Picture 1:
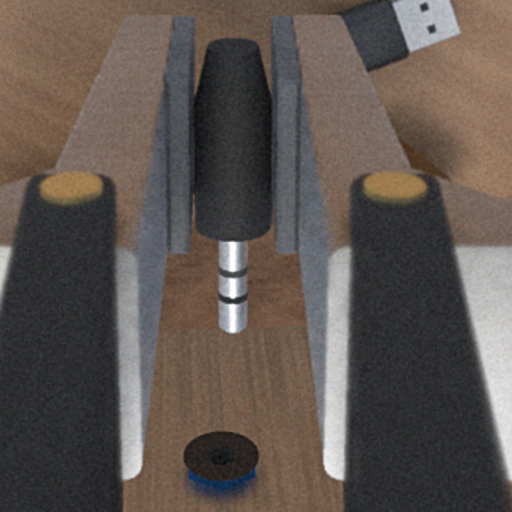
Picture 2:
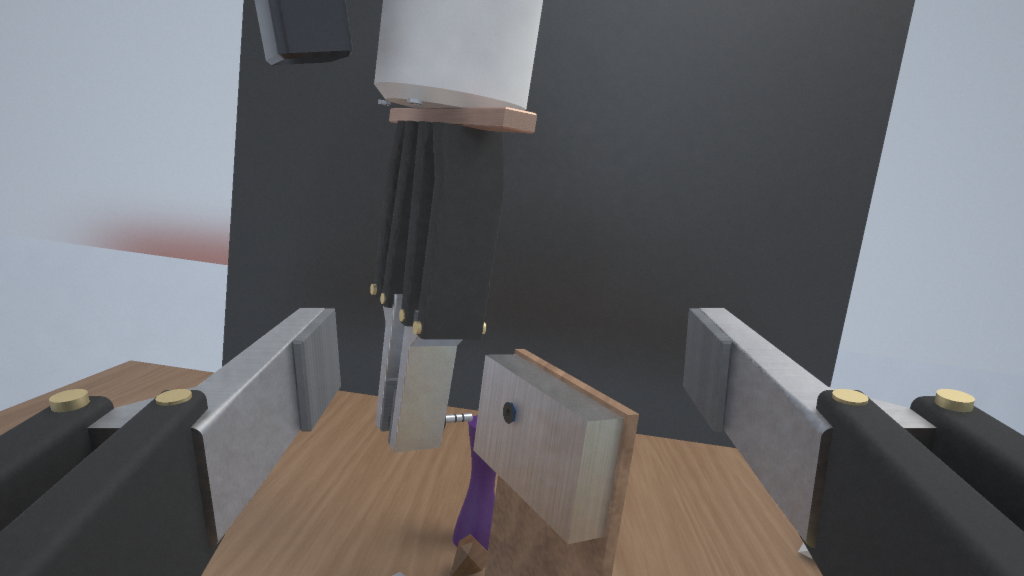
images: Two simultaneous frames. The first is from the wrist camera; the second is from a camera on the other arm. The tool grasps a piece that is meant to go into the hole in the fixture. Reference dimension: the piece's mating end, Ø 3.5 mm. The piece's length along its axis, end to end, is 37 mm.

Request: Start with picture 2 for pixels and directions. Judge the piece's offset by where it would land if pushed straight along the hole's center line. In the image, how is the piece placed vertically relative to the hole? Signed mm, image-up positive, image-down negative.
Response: -1 mm
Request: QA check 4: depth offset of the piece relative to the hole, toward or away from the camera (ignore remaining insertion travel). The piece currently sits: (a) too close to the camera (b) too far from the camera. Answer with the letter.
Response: b
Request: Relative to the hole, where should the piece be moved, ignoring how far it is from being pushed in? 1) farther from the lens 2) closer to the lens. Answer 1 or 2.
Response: 2
